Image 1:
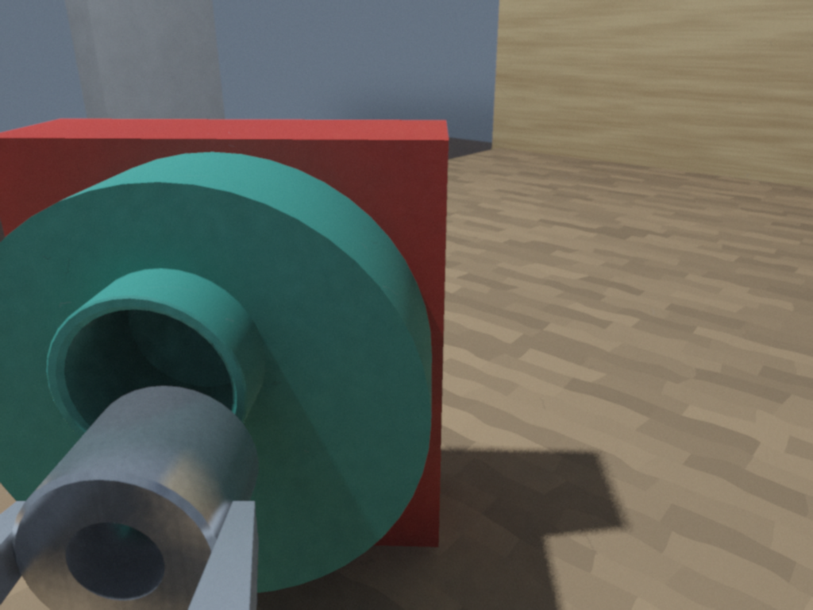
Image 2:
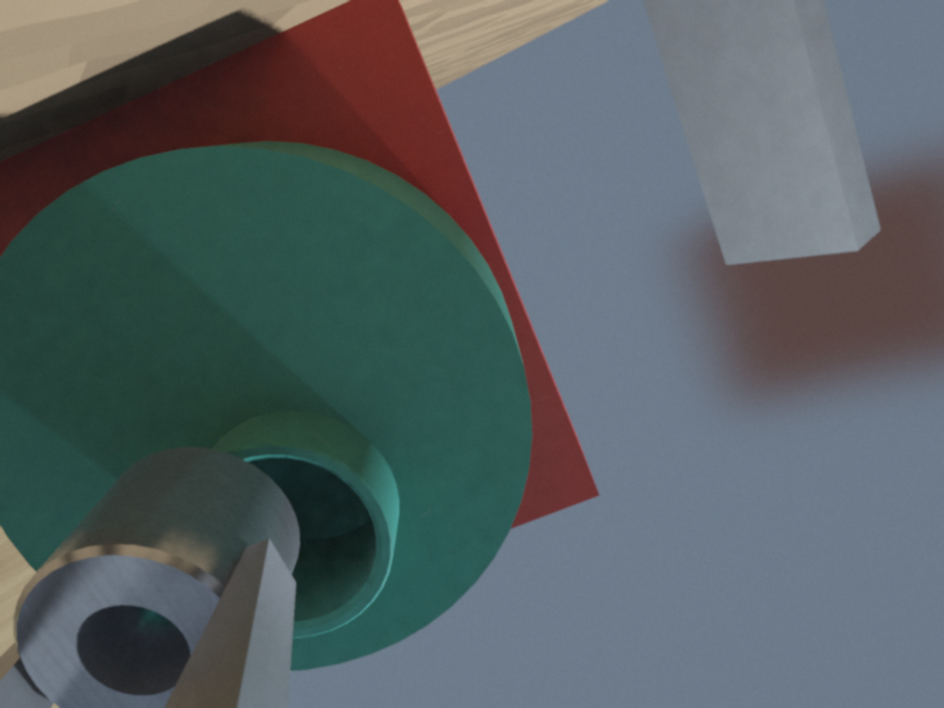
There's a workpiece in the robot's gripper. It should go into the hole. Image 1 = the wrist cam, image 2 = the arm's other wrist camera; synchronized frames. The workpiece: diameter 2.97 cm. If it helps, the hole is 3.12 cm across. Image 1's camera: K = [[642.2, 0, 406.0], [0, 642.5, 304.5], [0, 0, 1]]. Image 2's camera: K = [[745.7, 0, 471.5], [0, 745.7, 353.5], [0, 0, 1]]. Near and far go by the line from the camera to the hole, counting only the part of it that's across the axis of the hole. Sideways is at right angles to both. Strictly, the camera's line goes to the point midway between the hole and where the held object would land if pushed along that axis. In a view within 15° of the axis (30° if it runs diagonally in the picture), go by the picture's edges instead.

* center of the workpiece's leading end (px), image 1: (175, 460)
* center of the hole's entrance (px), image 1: (146, 389)
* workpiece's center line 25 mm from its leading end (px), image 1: (115, 562)
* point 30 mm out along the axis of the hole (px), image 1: (58, 499)
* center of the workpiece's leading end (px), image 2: (202, 533)
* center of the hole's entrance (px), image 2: (281, 546)
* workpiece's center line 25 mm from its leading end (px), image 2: (133, 651)
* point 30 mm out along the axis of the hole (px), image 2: (228, 674)
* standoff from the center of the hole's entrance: 7.2 mm
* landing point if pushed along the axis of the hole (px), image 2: (217, 510)
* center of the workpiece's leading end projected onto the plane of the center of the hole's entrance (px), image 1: (189, 437)
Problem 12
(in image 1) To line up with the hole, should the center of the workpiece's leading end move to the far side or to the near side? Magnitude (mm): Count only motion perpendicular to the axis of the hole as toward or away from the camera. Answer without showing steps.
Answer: near side, 4.3 mm
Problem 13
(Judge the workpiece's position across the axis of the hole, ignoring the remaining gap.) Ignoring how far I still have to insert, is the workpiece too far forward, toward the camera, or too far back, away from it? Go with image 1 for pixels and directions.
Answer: It's too far back.
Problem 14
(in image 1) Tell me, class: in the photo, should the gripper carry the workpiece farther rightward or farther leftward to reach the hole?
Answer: It should carry it farther leftward.
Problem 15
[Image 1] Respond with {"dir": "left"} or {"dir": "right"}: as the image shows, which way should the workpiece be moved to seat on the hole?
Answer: {"dir": "left"}
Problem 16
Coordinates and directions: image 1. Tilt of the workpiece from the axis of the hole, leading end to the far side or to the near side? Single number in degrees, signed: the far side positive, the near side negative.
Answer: +3.3
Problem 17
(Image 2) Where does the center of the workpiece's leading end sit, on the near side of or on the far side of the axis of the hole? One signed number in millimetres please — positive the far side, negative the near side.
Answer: -1.3
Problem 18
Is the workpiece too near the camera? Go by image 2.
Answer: Yes
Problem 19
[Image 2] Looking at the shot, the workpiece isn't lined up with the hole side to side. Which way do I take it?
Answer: Right
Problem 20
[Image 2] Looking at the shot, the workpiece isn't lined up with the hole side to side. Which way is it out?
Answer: Left
